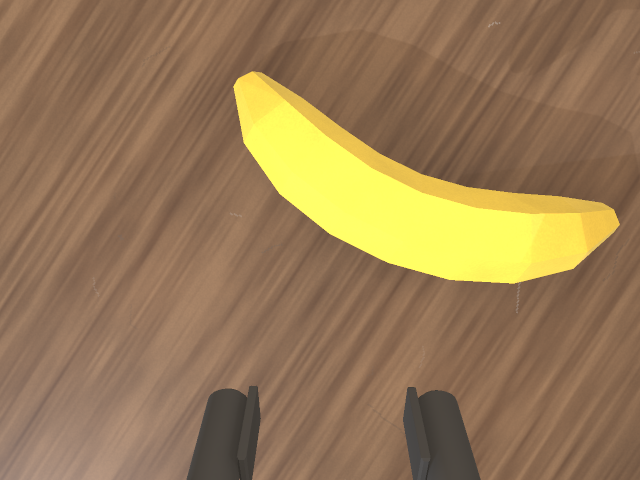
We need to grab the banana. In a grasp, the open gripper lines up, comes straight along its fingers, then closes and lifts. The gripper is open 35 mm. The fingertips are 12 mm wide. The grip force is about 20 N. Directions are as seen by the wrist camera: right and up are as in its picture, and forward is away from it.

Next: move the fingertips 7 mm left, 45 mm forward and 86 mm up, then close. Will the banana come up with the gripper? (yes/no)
no

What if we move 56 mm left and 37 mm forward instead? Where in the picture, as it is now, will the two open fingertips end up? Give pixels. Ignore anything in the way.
(100, 361) and (209, 362)

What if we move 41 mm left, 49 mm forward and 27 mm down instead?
(160, 429) and (261, 430)

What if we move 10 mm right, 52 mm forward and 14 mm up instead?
(307, 310) and (406, 311)

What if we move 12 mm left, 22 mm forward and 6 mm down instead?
(227, 396) and (349, 397)
